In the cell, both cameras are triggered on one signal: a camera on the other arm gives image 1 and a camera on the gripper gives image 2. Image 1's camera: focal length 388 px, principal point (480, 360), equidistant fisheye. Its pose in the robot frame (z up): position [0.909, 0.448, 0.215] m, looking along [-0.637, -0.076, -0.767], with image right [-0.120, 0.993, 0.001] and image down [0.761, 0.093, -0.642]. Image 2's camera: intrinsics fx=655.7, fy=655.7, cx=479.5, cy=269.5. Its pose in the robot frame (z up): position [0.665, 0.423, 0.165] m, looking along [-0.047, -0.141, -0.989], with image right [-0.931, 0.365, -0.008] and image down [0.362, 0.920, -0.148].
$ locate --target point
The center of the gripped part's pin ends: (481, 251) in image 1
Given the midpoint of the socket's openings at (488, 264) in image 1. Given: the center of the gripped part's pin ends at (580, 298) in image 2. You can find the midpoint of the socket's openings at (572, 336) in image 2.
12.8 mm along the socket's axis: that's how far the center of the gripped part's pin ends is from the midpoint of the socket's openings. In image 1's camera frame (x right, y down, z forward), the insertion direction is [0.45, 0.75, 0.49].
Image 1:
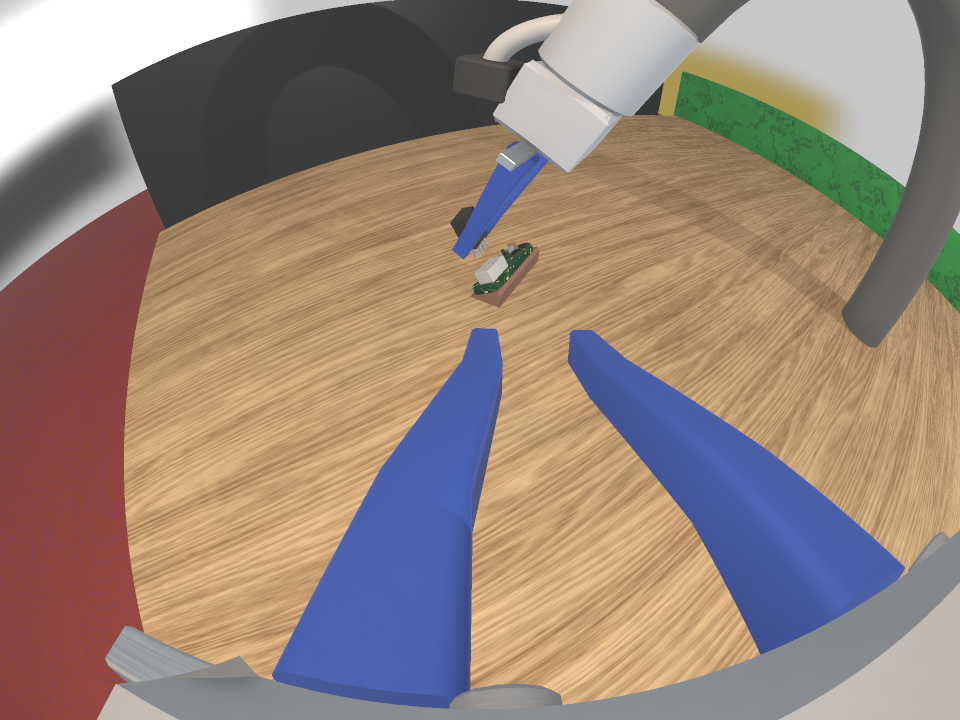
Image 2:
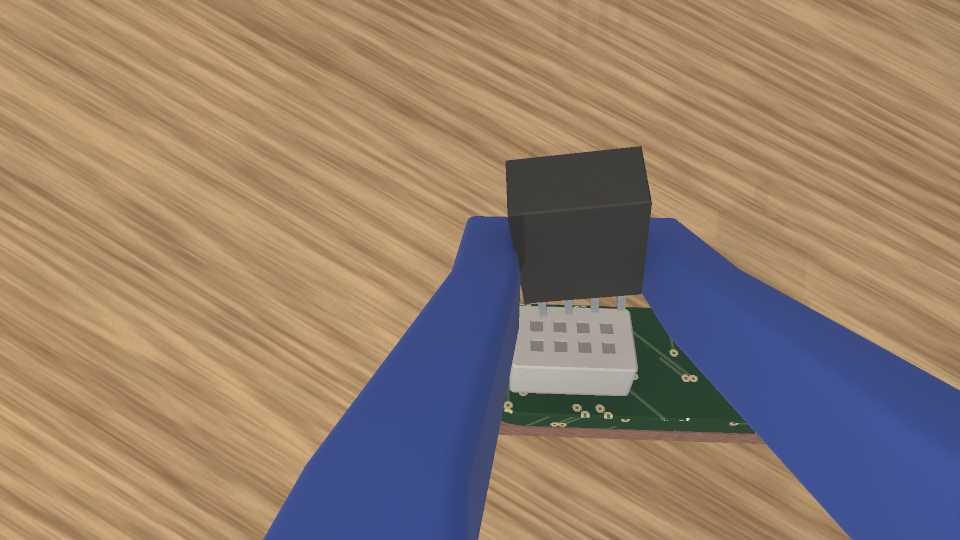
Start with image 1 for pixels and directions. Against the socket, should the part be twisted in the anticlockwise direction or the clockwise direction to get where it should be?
clockwise
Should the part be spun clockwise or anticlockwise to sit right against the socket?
clockwise
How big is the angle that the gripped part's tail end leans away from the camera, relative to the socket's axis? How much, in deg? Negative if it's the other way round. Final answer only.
-12
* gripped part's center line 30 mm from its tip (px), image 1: (465, 221)
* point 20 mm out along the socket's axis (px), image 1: (477, 243)
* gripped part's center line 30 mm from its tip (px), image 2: (576, 209)
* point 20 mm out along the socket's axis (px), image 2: (585, 277)
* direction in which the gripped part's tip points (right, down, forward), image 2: [0.15, 0.52, 0.84]
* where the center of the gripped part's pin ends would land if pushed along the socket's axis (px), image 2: (573, 335)
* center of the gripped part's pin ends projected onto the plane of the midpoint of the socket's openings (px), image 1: (488, 264)
